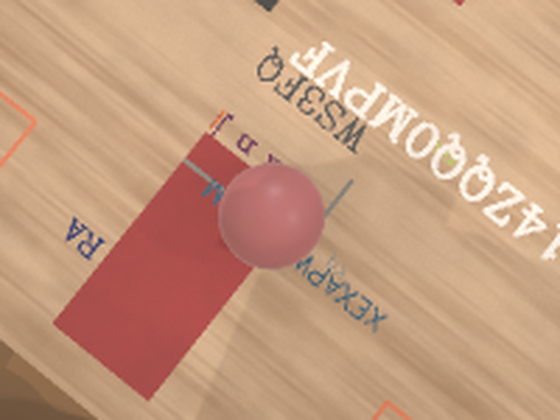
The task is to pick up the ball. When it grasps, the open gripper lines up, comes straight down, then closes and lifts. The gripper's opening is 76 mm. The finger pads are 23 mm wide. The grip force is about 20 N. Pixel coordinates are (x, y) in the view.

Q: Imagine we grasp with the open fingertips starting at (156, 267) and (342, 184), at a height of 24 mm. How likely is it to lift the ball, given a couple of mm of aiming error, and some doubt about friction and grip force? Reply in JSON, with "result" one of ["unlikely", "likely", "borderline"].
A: {"result": "likely"}
